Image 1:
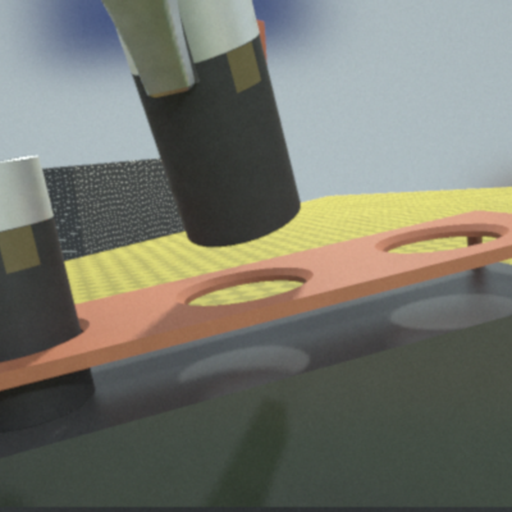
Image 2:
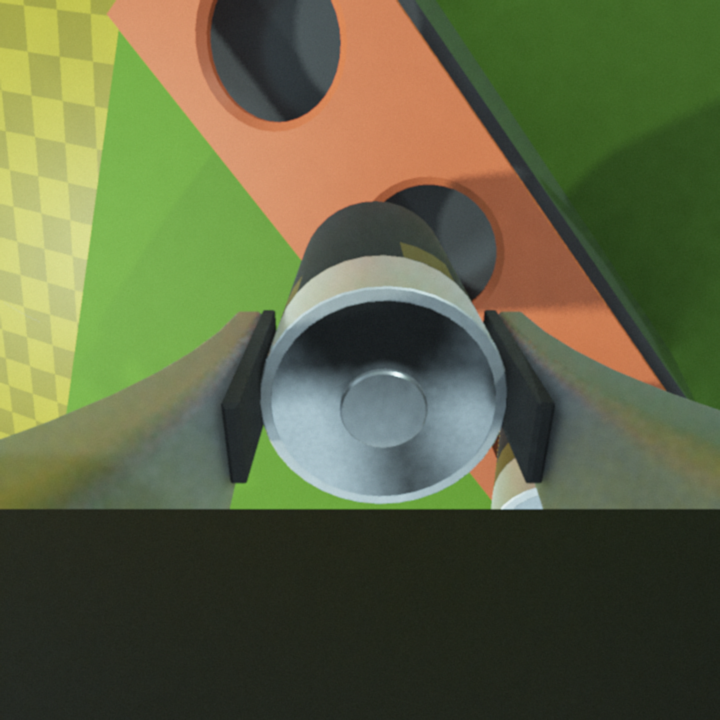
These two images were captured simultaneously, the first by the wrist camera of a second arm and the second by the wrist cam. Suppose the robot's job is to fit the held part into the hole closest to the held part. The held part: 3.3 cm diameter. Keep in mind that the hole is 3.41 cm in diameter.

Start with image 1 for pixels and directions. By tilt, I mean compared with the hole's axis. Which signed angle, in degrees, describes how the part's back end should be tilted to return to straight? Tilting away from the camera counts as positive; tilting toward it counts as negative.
+15°

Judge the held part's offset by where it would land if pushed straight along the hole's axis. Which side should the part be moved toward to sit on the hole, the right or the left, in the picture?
left

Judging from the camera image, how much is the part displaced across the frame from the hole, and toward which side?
3.0 mm toward the right

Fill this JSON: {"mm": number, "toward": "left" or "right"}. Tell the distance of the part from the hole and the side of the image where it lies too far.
{"mm": 3.0, "toward": "right"}

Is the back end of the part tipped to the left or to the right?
left

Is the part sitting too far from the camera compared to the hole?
Yes
